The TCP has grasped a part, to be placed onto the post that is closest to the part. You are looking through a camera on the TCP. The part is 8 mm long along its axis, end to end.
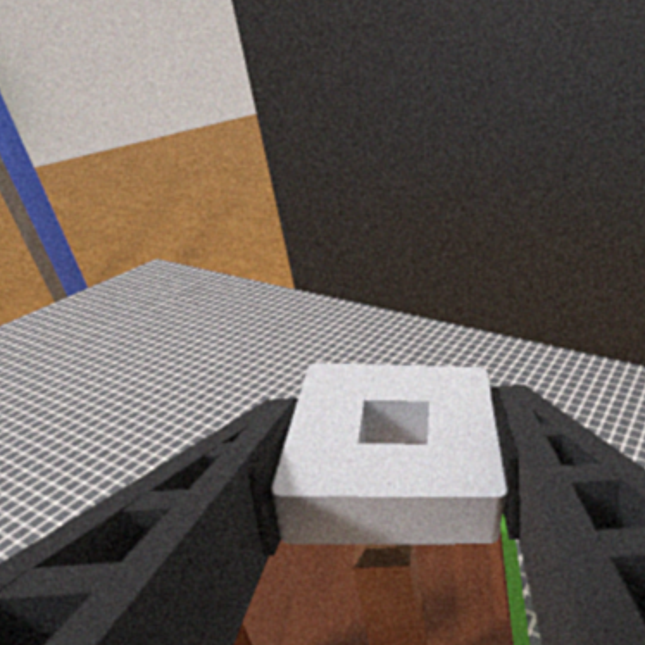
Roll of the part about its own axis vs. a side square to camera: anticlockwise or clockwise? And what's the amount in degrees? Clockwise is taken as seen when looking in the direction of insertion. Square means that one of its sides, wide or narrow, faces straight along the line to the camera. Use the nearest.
2° clockwise

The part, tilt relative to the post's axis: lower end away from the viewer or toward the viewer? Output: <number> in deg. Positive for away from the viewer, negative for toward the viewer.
+1

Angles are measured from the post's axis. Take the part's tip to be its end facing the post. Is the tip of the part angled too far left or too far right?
Too far left
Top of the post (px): (382, 535)
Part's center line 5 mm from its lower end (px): (395, 440)
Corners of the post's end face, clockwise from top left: (368, 524), (398, 522), (396, 547), (365, 548)
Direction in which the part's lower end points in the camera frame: [-0.07, 0.82, 0.57]
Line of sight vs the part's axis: 46°
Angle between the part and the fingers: 74°
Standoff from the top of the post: 14.0 mm
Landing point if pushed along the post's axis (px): (404, 534)
